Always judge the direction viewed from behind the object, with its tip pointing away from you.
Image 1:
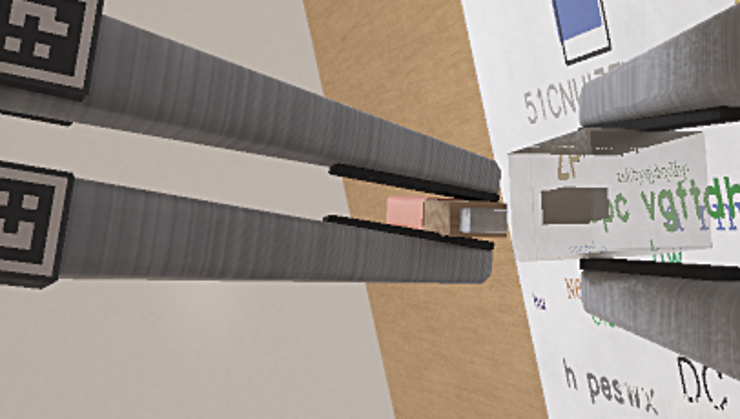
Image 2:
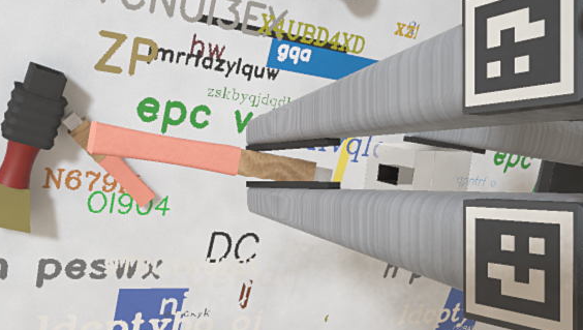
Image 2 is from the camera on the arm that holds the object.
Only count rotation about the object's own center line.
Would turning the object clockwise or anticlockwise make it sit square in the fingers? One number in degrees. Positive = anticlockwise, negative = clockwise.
7
